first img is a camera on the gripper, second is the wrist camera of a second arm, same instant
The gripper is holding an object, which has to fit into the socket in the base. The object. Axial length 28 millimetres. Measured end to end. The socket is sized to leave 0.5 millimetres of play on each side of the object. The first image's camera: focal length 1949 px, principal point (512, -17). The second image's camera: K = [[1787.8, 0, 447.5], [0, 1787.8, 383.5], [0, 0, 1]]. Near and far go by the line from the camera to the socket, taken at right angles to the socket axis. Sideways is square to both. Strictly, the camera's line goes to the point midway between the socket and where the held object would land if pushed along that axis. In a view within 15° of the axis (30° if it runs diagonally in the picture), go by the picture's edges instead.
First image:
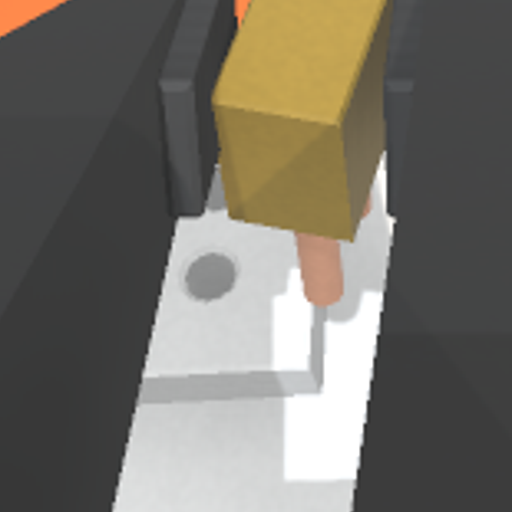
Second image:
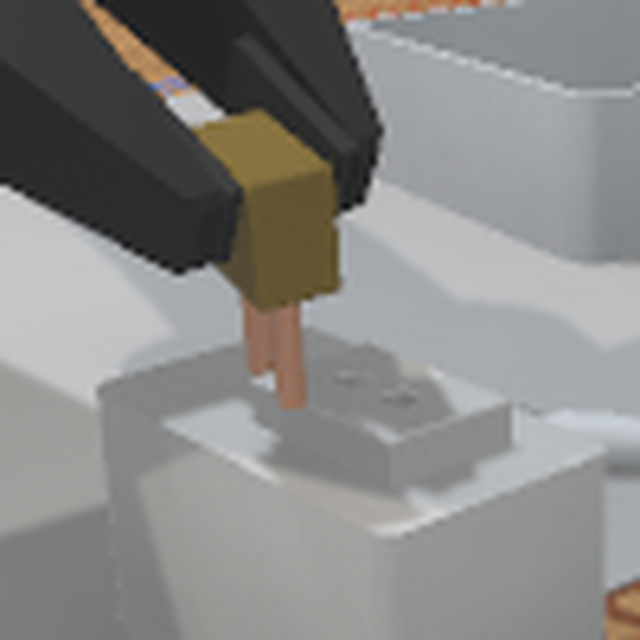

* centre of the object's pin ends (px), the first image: (338, 246)
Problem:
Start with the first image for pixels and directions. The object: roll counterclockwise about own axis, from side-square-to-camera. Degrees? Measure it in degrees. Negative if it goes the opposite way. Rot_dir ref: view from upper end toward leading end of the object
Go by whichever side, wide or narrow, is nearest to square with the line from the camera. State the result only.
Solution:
-21
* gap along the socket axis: 2 mm
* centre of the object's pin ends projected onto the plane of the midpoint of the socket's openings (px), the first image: (343, 259)
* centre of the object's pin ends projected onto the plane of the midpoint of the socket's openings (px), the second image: (278, 404)
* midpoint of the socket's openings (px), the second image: (377, 387)
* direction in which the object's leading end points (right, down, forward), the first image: [0.00, 0.67, 0.74]
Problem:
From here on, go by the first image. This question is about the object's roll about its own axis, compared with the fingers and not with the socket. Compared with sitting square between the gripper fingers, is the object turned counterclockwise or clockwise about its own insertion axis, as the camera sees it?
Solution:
Clockwise
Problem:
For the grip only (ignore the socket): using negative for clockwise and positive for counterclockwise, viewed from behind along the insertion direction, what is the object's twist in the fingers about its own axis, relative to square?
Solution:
-13°
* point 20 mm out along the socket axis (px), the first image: (145, 99)
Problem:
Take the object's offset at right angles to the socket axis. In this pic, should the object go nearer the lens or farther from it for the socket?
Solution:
Farther
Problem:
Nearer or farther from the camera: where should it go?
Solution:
farther
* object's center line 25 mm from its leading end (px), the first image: (313, 39)
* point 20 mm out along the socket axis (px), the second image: (370, 210)
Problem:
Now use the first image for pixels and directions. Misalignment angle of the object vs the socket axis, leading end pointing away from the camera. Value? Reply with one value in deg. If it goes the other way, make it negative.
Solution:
-4
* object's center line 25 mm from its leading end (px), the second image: (257, 169)
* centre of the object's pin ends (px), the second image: (277, 384)
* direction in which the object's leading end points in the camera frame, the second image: [0.03, 0.86, 0.52]
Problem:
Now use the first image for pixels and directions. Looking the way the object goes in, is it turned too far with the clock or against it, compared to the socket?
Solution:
With it
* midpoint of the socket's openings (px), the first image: (213, 228)
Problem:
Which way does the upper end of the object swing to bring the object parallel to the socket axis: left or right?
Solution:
left
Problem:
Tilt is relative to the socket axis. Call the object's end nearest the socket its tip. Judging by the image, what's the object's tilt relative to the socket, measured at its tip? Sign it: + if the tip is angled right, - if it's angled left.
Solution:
-9°
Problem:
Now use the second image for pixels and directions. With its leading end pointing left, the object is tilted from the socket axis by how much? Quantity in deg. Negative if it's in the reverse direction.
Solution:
-1
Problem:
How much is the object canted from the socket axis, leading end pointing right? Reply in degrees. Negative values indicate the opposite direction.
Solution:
1
